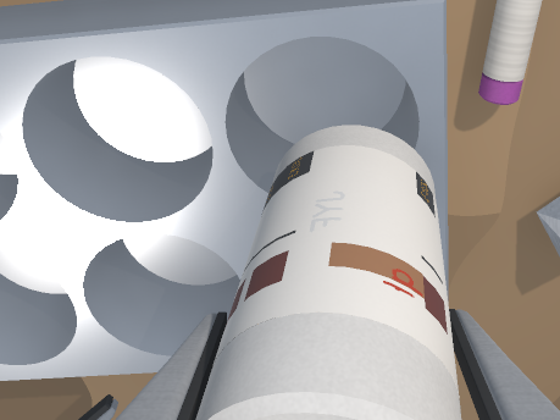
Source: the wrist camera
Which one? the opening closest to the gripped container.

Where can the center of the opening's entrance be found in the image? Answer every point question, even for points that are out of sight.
(322, 129)
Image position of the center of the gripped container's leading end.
(353, 192)
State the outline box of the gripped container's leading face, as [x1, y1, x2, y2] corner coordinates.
[280, 128, 427, 250]
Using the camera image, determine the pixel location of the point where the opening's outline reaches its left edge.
(225, 128)
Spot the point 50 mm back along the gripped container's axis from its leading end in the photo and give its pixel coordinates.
(340, 319)
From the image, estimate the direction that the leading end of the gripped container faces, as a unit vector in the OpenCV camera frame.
[0.10, -0.47, 0.88]
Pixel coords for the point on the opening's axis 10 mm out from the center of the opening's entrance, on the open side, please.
(321, 146)
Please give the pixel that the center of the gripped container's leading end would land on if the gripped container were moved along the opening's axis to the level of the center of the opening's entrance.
(353, 184)
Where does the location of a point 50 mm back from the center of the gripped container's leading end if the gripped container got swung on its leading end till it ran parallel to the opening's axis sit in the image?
(358, 318)
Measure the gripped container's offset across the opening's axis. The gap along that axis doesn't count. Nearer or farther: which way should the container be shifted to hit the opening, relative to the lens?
Nearer
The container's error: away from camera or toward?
Away from the camera.
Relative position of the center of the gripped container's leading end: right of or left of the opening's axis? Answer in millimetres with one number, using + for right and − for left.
9
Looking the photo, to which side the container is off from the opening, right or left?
Right
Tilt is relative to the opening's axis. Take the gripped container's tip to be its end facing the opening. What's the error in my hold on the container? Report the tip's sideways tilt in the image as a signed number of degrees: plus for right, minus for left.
4°
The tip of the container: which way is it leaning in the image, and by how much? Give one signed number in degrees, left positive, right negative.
-4°
